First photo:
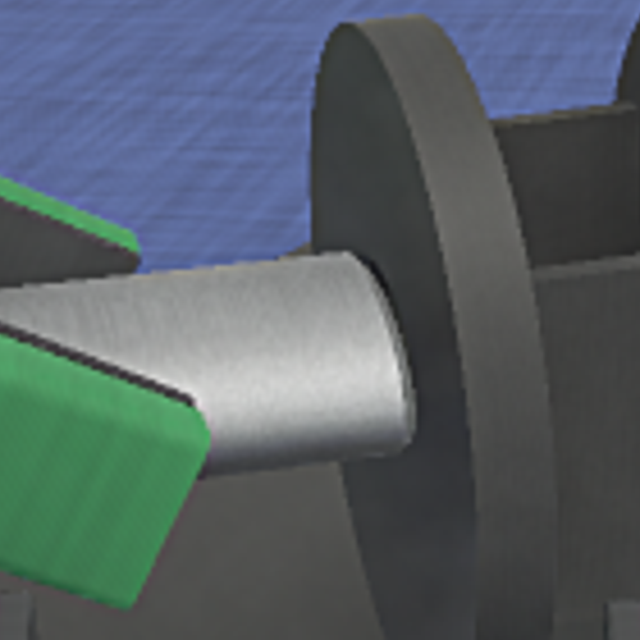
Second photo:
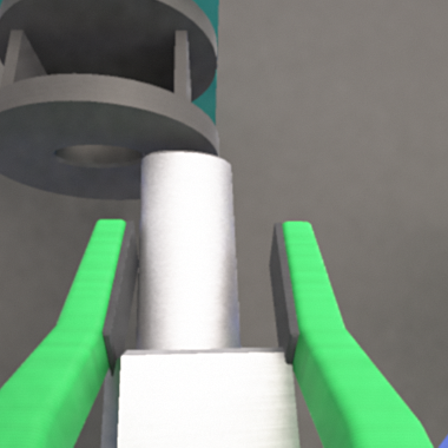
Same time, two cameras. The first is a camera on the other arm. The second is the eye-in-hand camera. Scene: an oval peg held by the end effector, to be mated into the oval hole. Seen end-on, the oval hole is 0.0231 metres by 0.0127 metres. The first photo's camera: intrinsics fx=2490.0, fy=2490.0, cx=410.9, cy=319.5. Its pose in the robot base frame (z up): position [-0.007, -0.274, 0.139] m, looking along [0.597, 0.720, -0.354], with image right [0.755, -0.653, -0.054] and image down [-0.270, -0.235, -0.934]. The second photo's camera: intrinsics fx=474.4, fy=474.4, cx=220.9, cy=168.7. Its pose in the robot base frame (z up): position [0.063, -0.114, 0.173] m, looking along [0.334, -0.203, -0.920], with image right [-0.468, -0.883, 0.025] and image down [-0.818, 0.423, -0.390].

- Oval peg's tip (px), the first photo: (383, 349)
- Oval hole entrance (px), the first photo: (381, 340)
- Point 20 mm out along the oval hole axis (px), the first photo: (160, 371)
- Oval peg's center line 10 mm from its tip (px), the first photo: (259, 363)
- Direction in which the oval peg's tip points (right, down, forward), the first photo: [0.96, -0.11, 0.24]
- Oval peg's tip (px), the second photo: (187, 160)
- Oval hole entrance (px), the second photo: (98, 157)
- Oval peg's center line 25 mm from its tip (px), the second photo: (188, 261)
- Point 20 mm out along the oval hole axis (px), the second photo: (92, 230)
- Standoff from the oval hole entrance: 5 mm
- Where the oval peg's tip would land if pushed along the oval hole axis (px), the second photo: (187, 142)
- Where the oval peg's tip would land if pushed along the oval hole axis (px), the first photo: (443, 340)
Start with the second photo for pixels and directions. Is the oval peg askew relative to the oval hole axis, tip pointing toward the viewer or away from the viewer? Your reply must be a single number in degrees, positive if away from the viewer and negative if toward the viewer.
2
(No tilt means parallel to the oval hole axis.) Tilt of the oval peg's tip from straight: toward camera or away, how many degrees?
Away, 2°
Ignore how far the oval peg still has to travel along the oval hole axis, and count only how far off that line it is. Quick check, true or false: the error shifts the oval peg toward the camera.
True
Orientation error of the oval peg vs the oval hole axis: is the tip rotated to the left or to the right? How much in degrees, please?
1 degree left
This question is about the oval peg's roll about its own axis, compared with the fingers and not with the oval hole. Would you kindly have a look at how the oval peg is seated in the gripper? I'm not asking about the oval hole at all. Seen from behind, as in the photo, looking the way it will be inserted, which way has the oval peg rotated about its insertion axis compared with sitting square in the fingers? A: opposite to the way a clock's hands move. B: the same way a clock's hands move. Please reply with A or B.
B
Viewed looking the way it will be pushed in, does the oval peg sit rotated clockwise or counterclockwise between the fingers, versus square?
clockwise
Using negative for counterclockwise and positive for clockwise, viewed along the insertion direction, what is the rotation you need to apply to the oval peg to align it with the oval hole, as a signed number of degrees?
-16°
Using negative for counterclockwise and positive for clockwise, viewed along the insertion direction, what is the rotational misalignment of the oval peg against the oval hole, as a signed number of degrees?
+16°
